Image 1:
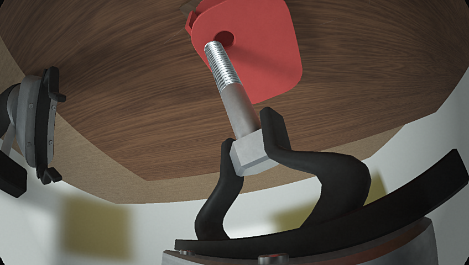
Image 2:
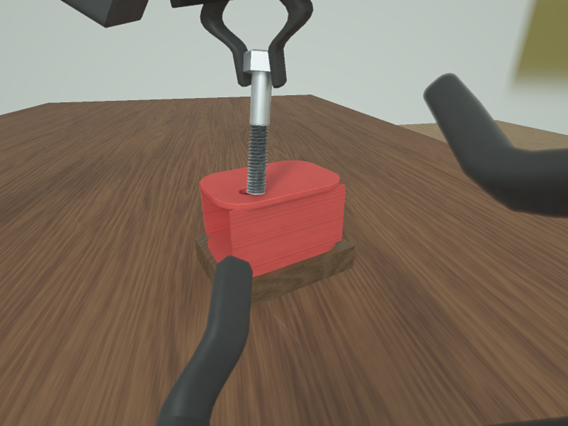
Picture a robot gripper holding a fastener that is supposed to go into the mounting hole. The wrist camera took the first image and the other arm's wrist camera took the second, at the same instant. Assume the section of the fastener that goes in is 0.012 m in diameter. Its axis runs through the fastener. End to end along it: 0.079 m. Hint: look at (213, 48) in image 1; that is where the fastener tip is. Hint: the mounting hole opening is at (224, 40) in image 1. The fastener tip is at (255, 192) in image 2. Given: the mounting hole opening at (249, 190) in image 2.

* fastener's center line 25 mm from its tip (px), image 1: (223, 71)
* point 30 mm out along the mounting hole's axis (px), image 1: (231, 64)
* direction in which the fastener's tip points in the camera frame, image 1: [-0.31, -0.84, 0.45]
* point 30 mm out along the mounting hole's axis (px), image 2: (246, 143)
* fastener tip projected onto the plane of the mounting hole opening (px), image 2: (255, 194)
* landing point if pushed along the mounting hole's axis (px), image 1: (213, 47)
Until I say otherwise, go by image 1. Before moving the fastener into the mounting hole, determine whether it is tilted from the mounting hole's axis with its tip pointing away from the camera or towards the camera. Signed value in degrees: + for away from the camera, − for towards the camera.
-7
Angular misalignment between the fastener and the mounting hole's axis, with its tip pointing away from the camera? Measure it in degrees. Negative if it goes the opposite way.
-7
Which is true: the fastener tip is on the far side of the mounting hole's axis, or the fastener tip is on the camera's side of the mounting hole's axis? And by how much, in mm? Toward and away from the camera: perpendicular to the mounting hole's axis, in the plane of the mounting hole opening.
3.3 mm to the far side
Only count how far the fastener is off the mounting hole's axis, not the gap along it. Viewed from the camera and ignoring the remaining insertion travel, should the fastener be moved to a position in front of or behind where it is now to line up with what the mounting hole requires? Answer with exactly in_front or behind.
in_front
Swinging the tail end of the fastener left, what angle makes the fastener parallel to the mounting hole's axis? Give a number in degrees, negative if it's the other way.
9
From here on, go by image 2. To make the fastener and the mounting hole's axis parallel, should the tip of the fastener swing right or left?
right
